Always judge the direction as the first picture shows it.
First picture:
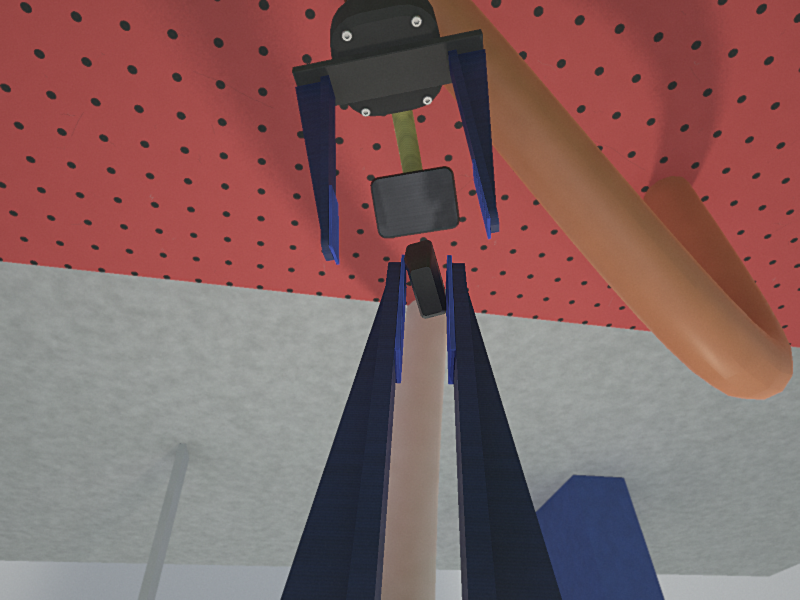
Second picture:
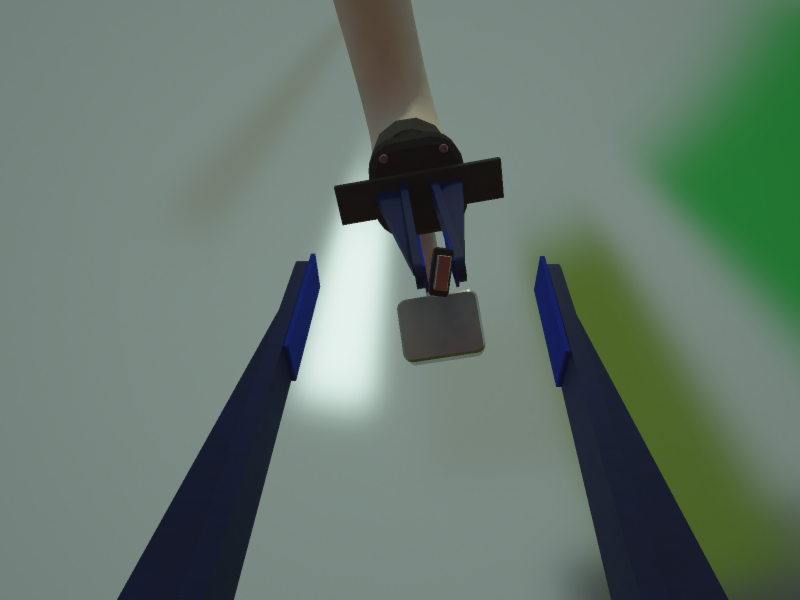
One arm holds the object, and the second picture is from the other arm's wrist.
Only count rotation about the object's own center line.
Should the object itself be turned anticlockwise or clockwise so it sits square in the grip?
clockwise
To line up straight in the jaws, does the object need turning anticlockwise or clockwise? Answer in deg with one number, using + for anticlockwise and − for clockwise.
-17
